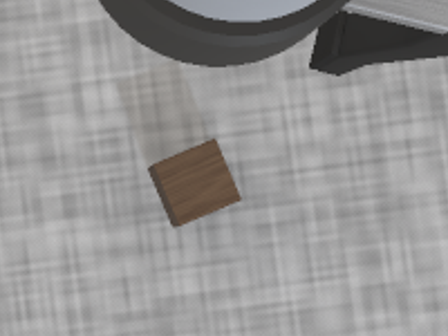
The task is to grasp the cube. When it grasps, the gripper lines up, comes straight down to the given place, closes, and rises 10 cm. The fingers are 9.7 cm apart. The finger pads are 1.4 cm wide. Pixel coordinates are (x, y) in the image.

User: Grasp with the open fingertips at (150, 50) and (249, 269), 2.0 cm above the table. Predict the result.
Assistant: It's held firmly, and lifts cleanly.
